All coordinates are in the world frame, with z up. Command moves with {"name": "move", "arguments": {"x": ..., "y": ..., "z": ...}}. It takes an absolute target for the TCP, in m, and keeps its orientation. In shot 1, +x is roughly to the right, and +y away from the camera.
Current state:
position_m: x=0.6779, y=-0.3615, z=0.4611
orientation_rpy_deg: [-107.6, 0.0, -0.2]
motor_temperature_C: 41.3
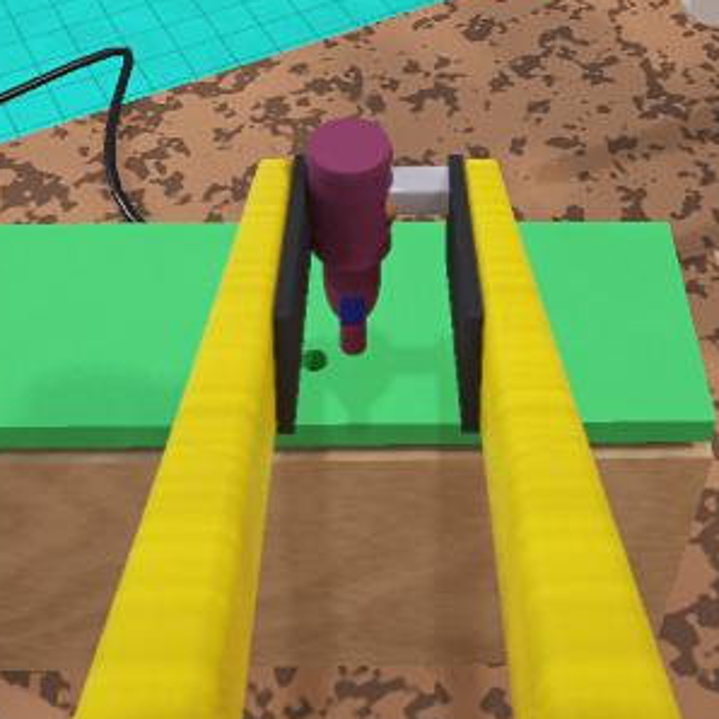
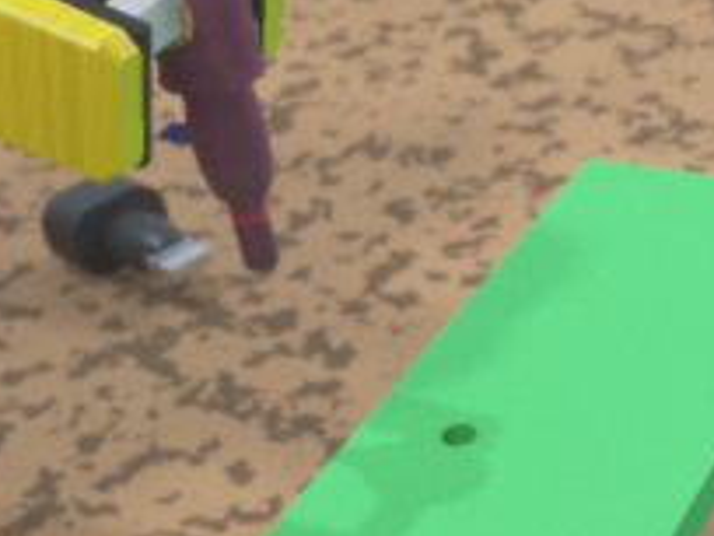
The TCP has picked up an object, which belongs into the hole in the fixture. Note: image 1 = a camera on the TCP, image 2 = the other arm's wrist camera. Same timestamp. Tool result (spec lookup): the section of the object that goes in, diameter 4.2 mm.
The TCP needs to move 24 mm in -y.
{"name": "move", "arguments": {"x": 0.6779, "y": -0.3855, "z": 0.4611}}
